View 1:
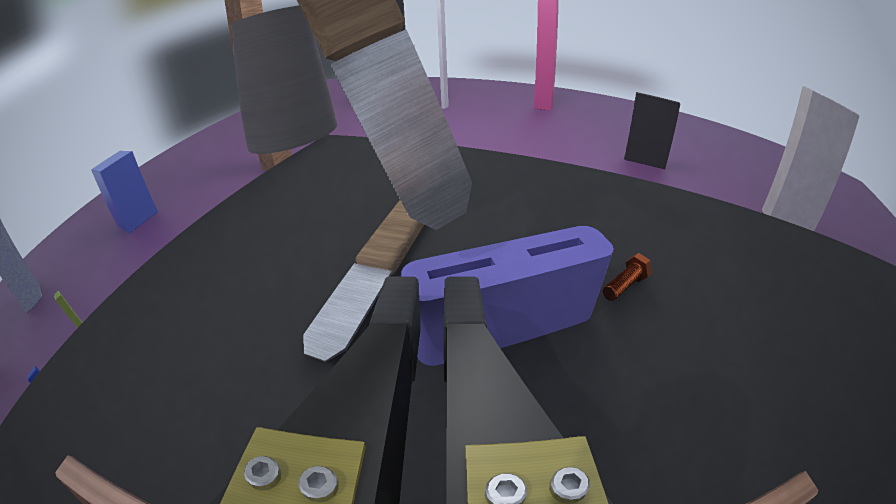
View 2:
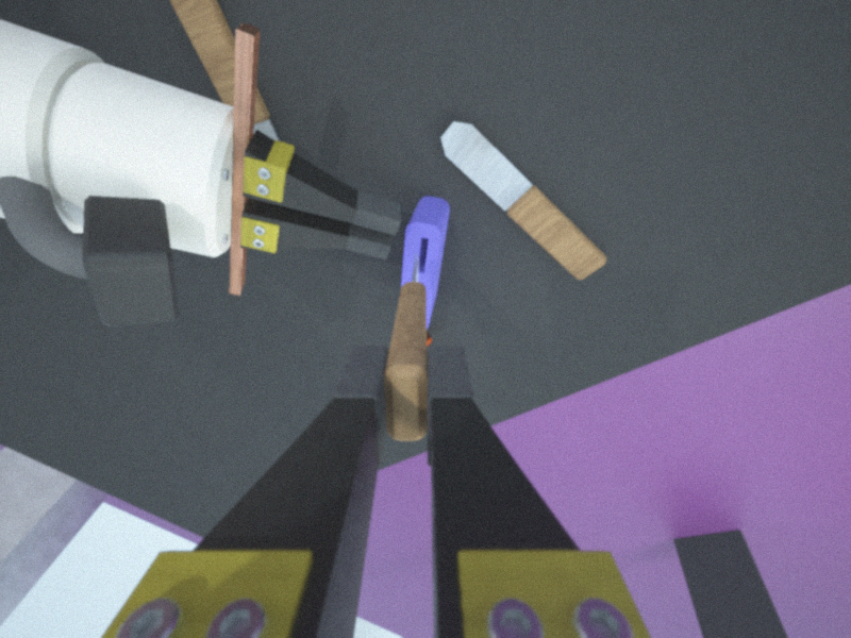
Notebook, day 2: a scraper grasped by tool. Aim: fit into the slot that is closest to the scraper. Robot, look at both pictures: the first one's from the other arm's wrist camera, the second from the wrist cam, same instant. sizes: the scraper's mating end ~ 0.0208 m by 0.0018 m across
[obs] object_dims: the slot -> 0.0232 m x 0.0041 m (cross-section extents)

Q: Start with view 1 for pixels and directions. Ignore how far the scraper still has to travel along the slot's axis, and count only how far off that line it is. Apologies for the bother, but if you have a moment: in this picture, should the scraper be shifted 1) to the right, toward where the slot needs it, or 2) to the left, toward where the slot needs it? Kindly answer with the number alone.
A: 1

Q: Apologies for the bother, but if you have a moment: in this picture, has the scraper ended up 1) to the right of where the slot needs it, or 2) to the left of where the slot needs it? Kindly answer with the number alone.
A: 2

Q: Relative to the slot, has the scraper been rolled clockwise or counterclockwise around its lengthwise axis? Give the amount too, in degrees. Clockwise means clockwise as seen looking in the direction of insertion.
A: Counterclockwise, 8°

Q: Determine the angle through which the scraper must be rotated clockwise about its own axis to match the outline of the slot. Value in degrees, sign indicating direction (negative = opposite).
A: 8

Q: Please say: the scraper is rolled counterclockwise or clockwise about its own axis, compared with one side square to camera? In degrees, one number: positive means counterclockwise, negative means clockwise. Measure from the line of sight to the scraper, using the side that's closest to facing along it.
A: 11

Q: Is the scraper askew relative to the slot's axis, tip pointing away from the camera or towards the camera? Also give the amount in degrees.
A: Towards, 3°

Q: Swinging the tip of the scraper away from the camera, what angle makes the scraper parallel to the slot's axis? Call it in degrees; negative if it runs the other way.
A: 3
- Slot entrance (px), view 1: (461,268)
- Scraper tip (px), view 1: (450,220)
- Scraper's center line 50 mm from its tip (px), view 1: (377,64)
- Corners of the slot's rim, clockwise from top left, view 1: (426,271), (491,257), (495,264), (429,279)
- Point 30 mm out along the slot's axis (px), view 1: (459,189)
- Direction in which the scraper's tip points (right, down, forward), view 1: [0.37, 0.75, 0.55]
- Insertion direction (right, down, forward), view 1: [0.04, 0.78, 0.63]
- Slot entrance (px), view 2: (423,256)
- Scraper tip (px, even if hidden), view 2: (417,269)
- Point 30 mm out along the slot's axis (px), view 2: (412,284)
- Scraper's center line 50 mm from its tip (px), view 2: (414,301)
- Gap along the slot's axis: 19.8 mm
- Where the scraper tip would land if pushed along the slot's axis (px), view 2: (423,251)
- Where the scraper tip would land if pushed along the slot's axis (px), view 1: (452,269)

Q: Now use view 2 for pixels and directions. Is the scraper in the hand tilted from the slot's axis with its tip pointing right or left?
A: Left

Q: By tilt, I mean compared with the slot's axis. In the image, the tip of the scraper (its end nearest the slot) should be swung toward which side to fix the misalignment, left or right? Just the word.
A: right
